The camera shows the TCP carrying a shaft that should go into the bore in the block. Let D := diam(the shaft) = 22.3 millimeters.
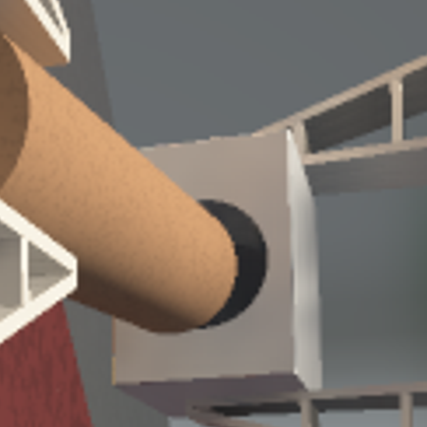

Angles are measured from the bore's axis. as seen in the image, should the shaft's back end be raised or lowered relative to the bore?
it should be raised.
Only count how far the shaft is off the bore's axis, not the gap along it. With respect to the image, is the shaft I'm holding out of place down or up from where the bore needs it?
down
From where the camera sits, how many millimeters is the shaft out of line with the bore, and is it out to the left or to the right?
3.9 mm, to the left
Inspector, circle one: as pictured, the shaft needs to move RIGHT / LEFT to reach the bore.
Right
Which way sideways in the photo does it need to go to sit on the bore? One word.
right
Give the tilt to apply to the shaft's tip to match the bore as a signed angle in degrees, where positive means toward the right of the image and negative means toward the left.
-3°
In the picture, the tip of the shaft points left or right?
right
